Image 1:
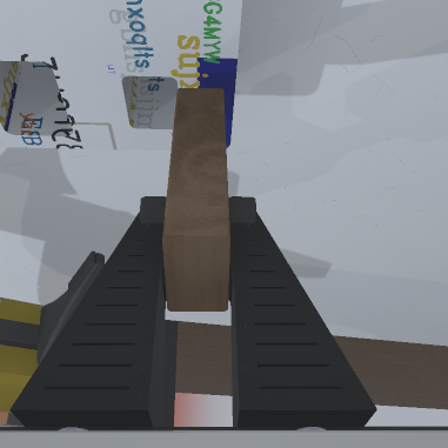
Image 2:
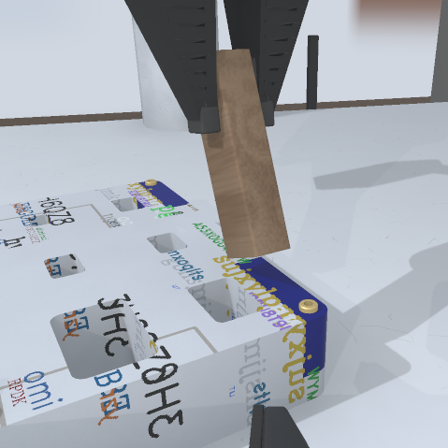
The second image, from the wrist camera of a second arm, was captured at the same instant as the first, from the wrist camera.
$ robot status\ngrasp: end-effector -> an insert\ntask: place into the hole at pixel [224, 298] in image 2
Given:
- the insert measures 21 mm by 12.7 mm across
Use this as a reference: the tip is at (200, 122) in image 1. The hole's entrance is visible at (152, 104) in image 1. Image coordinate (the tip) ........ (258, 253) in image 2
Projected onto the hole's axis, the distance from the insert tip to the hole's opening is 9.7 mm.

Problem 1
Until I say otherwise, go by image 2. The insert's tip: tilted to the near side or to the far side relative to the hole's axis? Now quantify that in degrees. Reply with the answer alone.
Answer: Near side, 21°
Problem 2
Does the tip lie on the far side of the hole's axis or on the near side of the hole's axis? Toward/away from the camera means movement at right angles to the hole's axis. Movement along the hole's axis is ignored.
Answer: Far side
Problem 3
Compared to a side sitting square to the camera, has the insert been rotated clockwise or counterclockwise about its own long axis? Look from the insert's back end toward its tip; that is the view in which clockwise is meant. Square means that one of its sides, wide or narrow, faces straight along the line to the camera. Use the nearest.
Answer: Counterclockwise
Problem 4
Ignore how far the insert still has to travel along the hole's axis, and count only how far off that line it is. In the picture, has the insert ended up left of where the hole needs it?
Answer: No
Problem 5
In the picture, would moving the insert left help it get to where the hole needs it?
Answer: Yes
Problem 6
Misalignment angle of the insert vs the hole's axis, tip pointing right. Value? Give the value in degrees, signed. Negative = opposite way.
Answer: 10
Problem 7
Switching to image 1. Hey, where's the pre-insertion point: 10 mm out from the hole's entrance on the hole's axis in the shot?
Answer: (150, 132)
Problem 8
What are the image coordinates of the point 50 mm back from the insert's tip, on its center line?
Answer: (197, 239)
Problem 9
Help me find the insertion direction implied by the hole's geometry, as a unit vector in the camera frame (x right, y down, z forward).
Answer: [0.01, -0.90, 0.44]
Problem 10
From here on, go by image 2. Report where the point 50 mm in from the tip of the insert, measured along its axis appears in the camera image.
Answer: (225, 96)
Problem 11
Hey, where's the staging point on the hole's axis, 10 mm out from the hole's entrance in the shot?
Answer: (223, 269)
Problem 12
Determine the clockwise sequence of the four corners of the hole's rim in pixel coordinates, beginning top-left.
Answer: (185, 288), (229, 276), (266, 309), (218, 324)
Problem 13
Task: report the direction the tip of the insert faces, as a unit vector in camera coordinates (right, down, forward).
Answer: [0.20, 0.98, 0.06]
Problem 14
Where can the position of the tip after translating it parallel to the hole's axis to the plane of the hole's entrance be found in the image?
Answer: (258, 280)
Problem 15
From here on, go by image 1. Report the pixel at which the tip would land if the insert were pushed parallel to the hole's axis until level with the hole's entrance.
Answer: (201, 95)
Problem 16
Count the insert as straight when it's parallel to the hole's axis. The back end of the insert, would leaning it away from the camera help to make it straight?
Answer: Yes
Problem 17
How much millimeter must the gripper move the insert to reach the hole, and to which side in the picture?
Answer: 14.1 mm to the left
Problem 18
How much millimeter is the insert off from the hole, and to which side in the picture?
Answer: 14.1 mm to the right
